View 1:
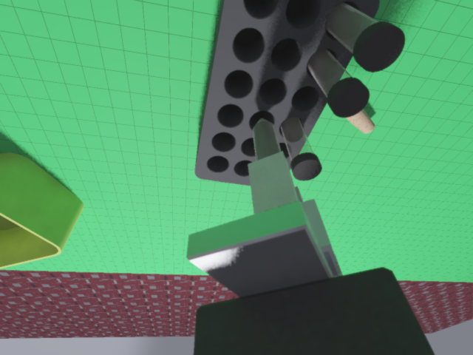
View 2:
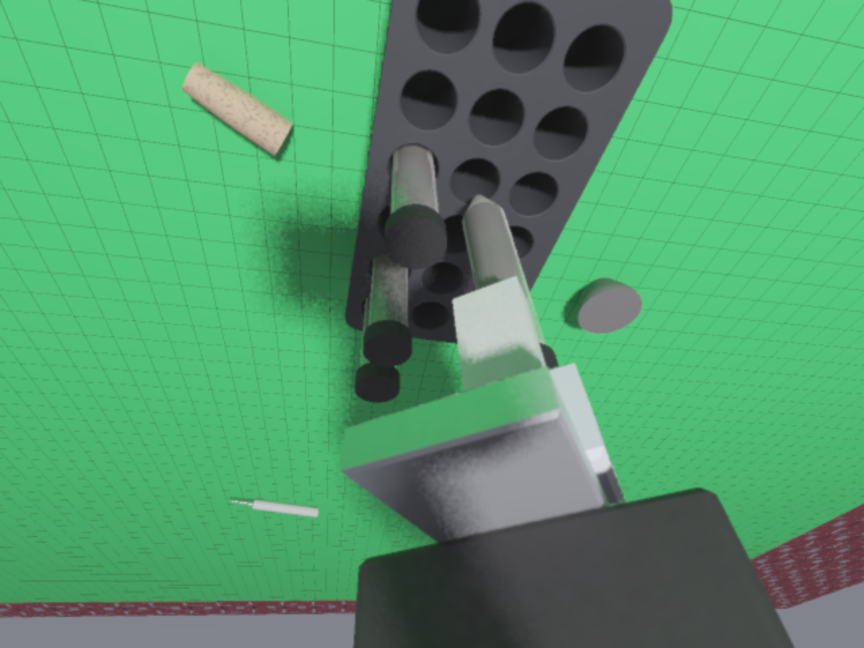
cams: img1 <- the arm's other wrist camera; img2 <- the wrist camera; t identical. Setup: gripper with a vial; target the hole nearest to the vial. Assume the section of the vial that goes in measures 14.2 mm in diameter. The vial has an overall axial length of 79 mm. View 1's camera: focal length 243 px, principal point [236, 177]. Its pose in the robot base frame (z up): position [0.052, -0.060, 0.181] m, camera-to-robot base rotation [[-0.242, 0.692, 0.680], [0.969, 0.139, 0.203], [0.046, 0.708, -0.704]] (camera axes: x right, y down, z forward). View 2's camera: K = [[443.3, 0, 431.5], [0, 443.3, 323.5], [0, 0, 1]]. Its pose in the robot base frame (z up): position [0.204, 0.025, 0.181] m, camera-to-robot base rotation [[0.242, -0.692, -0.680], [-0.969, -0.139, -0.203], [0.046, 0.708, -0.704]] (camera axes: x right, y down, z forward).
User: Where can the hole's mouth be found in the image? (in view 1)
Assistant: [262, 122]

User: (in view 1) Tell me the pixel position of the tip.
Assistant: [261, 120]

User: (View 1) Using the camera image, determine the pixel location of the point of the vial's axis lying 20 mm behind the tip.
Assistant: [265, 137]

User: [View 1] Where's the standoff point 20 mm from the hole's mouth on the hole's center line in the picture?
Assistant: [265, 139]

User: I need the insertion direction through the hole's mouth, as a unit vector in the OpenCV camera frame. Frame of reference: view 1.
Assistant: [-0.05, -0.71, 0.70]

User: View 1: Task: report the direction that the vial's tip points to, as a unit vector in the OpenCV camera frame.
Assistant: [-0.02, -0.68, 0.74]

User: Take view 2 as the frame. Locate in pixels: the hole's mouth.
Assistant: [475, 182]

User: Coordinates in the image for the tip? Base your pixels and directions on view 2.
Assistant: [478, 199]

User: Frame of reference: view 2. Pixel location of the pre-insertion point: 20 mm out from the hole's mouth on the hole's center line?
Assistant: [482, 213]

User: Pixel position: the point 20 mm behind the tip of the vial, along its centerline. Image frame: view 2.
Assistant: [487, 233]

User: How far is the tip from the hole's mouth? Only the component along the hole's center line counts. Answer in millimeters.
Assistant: 4.3 mm

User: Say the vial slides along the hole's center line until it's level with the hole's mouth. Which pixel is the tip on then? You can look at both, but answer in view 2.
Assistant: [476, 193]

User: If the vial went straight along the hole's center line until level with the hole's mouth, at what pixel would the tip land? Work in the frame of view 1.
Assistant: [261, 117]

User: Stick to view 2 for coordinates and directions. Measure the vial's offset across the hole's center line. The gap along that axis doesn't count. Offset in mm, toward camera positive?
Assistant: -4.0 mm

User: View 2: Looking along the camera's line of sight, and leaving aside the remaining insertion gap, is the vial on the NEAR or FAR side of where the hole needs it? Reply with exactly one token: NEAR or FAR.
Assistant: FAR

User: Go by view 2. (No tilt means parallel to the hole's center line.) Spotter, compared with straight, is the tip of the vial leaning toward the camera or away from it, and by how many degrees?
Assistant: Toward the camera, 3°

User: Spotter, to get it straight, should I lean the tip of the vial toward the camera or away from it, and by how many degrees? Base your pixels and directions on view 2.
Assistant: Away from the camera, 3°
